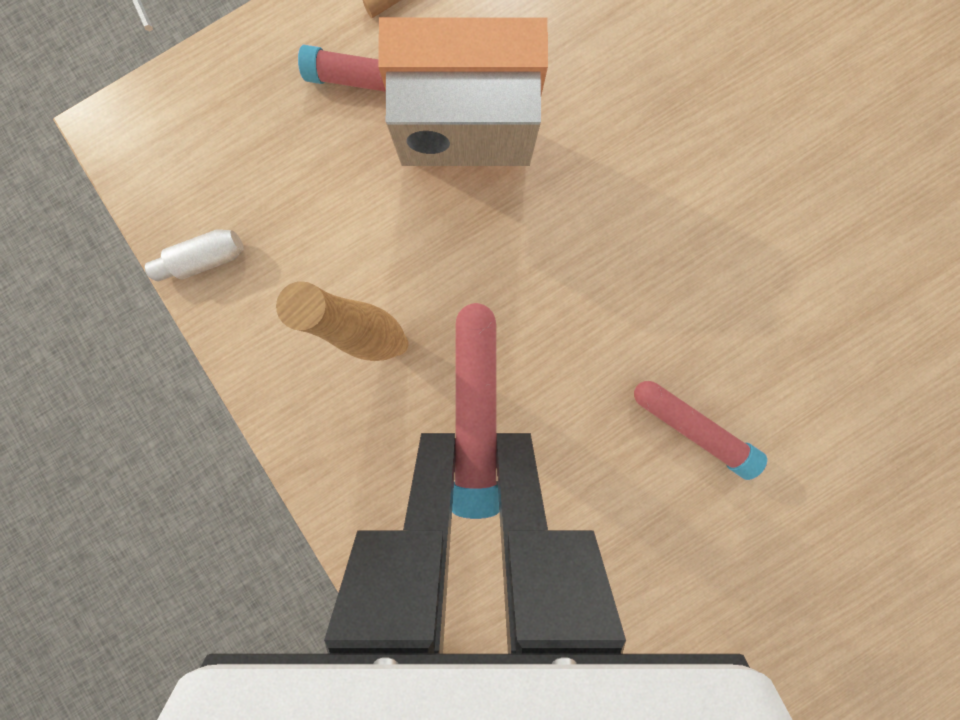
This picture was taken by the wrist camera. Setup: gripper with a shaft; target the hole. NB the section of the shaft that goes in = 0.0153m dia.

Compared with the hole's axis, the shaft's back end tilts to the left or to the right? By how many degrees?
0°

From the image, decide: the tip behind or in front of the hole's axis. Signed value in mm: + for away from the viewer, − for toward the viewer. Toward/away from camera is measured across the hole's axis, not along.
-27

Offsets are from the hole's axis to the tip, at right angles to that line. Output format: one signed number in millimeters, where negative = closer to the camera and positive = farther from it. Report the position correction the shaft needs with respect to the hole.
27

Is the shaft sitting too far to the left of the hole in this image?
No

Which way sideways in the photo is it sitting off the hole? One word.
right
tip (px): [475, 303]
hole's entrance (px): [428, 142]
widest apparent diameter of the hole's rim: 44 px
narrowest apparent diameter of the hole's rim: 23 px
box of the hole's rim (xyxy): [406, 130, 449, 153]
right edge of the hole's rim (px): [449, 143]
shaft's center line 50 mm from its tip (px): [475, 437]
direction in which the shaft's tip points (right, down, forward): [0.00, -1.00, 0.05]
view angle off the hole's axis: 61°
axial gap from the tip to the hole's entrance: 77 mm
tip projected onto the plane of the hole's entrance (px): [475, 106]
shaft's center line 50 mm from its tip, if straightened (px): [475, 437]
